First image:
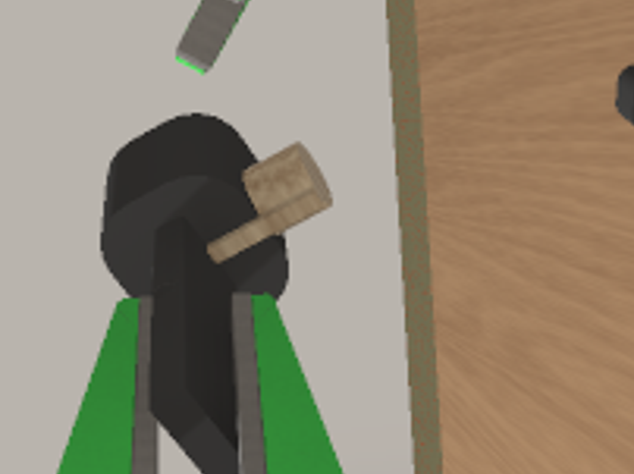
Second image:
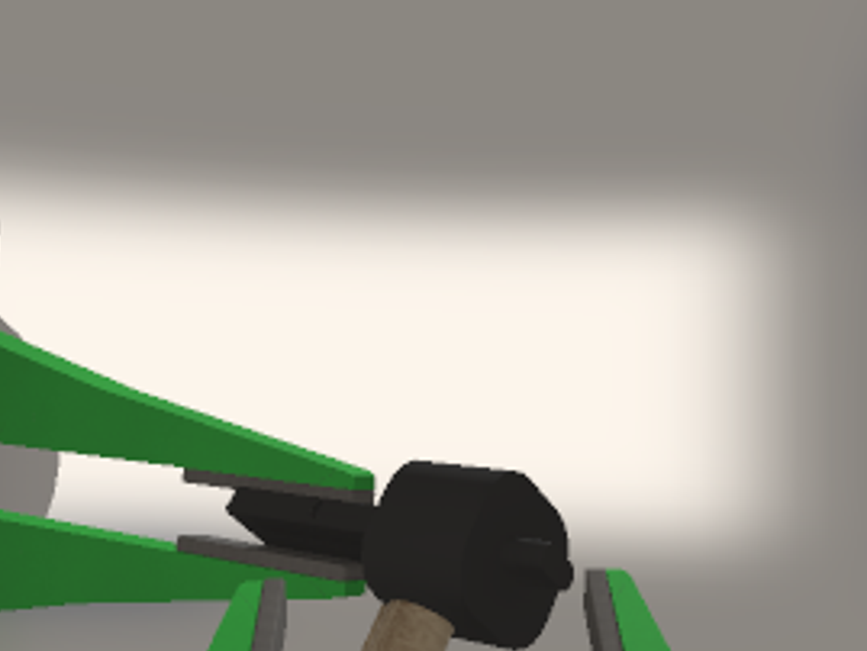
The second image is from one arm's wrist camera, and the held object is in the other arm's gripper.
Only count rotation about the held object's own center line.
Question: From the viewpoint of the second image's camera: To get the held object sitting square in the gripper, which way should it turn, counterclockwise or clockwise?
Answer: Counterclockwise
